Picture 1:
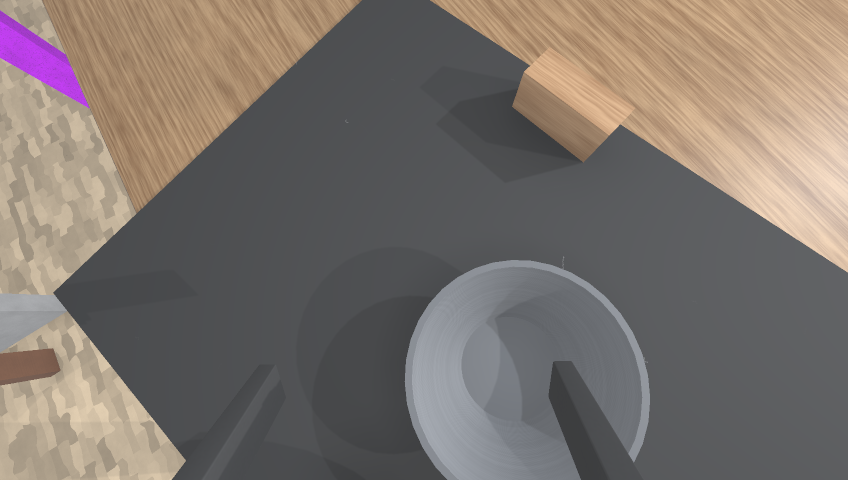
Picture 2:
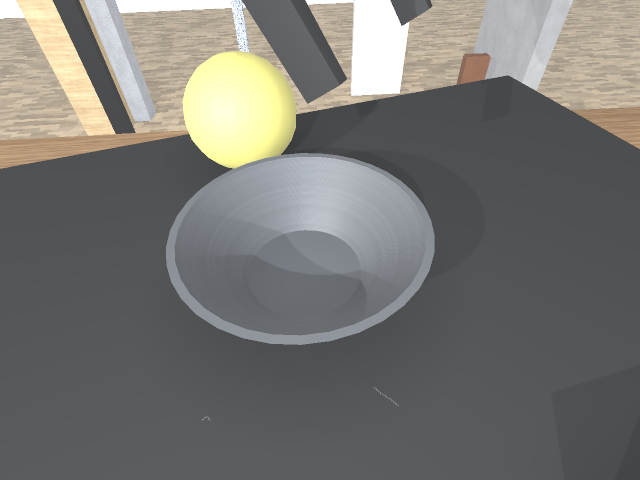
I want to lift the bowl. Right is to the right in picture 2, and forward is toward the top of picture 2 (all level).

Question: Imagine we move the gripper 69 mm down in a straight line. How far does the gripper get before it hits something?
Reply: All the way
